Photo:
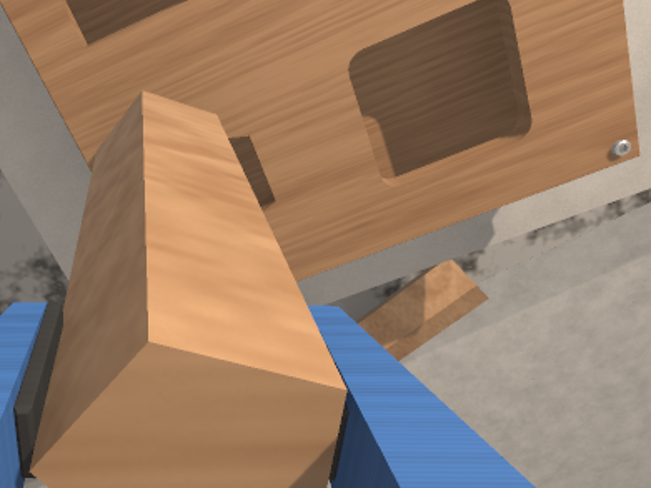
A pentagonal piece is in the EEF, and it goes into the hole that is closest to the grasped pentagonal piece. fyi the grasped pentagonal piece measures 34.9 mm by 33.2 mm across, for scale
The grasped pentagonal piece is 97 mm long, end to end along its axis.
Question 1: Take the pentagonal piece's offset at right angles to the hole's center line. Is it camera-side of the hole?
Yes.

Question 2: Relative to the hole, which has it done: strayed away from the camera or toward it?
toward

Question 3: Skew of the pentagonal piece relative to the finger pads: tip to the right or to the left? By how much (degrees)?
Left, 2 deg

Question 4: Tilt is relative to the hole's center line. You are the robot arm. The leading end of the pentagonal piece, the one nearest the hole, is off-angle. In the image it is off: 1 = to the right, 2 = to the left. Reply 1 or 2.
2

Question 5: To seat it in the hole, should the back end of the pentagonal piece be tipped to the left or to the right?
left

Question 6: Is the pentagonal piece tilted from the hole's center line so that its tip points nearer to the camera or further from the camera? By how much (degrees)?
Nearer, 1 deg

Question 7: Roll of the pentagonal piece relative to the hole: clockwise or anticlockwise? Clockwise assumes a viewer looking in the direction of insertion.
Clockwise

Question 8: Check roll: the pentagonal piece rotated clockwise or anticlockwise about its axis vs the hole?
Clockwise
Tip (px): (161,151)
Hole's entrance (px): (213,189)
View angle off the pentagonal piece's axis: 21 deg
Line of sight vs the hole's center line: 25 deg
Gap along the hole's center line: 2.5 mm
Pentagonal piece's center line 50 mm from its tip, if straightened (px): (163,240)
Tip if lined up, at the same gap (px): (214,192)
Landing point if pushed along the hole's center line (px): (161,148)
